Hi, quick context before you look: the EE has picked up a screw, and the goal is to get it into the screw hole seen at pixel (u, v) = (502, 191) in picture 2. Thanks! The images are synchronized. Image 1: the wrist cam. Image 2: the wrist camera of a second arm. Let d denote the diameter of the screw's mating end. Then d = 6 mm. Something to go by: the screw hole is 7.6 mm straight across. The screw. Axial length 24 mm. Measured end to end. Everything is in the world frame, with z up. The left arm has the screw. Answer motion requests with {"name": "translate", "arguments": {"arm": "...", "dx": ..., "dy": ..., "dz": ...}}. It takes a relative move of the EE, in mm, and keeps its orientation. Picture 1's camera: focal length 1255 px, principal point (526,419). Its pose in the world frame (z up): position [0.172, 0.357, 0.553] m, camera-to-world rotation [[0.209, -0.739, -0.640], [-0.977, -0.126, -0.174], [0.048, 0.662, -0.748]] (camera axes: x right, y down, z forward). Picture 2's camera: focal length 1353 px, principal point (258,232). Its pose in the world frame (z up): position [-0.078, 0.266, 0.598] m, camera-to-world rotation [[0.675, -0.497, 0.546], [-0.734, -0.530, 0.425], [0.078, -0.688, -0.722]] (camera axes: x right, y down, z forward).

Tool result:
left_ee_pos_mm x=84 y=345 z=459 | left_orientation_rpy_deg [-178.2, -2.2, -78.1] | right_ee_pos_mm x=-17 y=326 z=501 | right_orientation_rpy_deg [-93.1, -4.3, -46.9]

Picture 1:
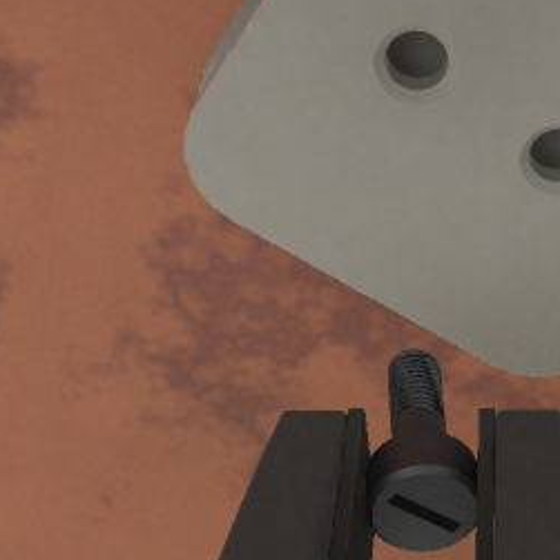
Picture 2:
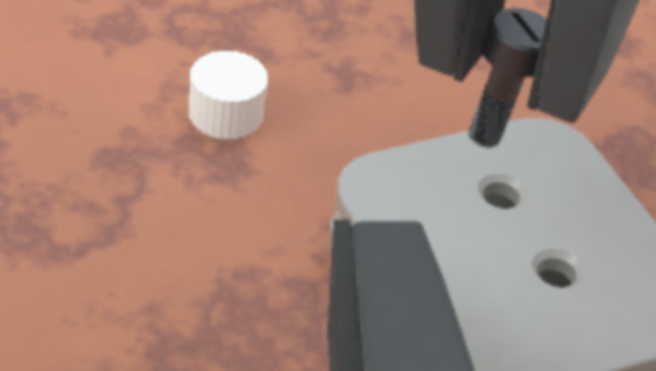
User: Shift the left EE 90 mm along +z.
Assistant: {"name": "translate", "arguments": {"arm": "left", "dx": 0, "dy": 0, "dz": 90}}

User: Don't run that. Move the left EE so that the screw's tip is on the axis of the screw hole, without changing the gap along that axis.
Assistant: {"name": "translate", "arguments": {"arm": "left", "dx": 21, "dy": 4, "dz": 0}}
